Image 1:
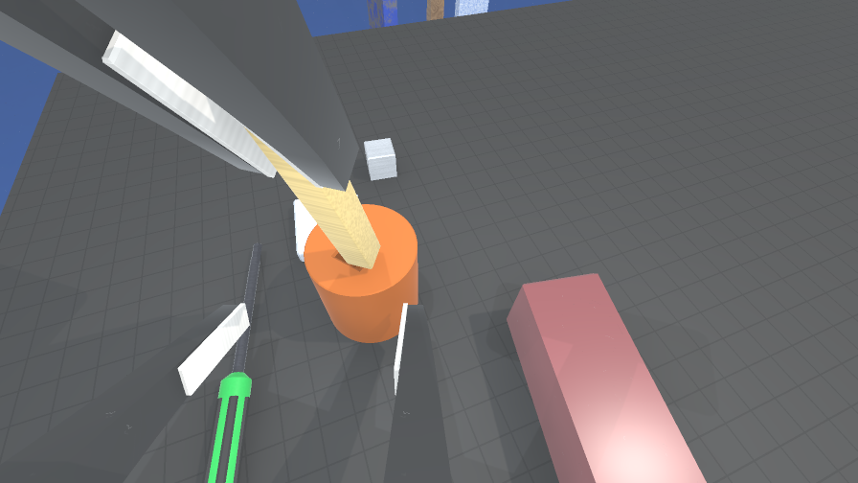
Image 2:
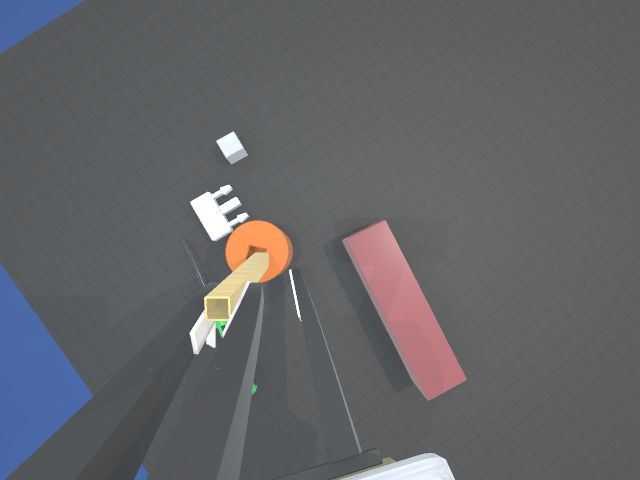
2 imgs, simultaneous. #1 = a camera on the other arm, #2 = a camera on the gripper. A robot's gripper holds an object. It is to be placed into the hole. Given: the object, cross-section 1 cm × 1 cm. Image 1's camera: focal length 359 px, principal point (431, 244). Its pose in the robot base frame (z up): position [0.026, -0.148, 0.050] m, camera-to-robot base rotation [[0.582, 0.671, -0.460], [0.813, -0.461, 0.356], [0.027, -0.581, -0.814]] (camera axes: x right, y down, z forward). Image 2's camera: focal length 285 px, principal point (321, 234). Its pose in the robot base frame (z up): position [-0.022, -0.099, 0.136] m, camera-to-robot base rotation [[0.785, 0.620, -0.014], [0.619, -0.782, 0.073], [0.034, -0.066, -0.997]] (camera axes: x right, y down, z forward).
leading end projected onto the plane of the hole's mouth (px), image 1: (365, 260)

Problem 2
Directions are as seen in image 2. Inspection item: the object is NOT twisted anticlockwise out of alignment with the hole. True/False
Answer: False

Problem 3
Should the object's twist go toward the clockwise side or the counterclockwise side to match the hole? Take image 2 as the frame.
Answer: clockwise

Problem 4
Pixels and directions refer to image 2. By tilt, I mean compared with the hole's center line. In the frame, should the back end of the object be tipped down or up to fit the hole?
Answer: up

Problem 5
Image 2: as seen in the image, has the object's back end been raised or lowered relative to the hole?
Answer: it's been lowered.
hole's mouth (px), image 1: (356, 251)
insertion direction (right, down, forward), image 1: [-0.03, 0.58, 0.81]

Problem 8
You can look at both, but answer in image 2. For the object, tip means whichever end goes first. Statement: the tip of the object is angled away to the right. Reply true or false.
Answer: true

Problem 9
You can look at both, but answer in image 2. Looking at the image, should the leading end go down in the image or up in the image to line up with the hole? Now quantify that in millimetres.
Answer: 2.8 mm up

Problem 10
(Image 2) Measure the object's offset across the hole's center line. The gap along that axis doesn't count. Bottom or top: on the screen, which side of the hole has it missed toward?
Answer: bottom
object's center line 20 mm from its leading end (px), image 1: (348, 228)
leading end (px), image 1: (363, 253)
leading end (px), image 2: (261, 259)
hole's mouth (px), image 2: (255, 255)
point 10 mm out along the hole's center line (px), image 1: (351, 235)
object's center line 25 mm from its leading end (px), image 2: (252, 269)
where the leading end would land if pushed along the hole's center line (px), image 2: (262, 259)
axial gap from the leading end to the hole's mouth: 4.2 mm
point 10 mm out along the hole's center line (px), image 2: (252, 255)

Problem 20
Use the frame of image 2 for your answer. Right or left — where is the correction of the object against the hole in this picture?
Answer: Left

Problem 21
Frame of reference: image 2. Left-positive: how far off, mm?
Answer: -4.9 mm
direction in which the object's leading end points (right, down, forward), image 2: [0.00, -0.15, 0.99]

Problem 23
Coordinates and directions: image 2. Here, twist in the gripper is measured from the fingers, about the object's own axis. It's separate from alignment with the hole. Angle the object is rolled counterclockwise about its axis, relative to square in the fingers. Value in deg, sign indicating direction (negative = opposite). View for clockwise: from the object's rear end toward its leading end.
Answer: 0
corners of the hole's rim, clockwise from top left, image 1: (352, 234), (377, 246), (359, 268), (334, 255)

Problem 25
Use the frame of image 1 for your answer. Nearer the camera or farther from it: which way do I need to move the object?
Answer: Farther from it.

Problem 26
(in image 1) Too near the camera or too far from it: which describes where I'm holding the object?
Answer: Too near the camera.
